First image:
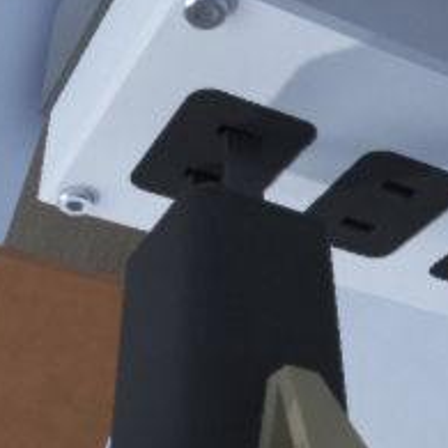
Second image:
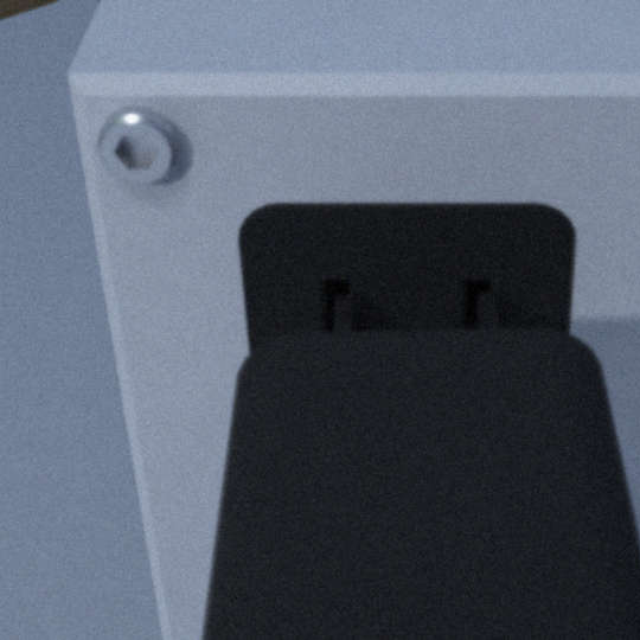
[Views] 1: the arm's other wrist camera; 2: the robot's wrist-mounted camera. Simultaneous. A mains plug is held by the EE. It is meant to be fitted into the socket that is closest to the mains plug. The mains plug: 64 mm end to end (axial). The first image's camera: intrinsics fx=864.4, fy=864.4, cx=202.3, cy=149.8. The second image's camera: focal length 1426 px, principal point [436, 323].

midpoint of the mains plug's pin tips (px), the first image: [224, 158]
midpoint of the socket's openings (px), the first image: [220, 157]
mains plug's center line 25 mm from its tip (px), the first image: [224, 283]
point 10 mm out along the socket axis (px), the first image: [221, 205]
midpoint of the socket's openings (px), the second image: [408, 314]
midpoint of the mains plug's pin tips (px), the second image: [415, 321]
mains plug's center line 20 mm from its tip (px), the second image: [421, 464]
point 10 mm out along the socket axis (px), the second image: [406, 383]
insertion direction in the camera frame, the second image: [0.00, -0.59, 0.81]
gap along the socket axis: 0.5 mm
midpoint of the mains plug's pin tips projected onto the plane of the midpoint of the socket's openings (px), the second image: [415, 318]
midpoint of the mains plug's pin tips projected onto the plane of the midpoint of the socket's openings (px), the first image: [224, 156]
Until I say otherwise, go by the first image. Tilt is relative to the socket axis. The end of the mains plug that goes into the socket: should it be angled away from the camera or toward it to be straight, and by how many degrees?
Toward the camera, 3°
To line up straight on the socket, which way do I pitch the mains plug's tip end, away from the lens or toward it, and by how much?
Toward the lens, 3°
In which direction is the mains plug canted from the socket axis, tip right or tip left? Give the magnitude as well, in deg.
1 degree right
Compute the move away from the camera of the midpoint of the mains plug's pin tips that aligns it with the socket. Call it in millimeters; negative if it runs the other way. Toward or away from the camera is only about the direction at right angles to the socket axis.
0.4
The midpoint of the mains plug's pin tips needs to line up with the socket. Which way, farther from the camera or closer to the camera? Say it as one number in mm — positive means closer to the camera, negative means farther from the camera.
-0.4
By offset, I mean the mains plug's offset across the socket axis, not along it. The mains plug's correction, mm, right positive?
-0.6 mm
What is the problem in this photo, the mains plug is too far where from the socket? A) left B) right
B
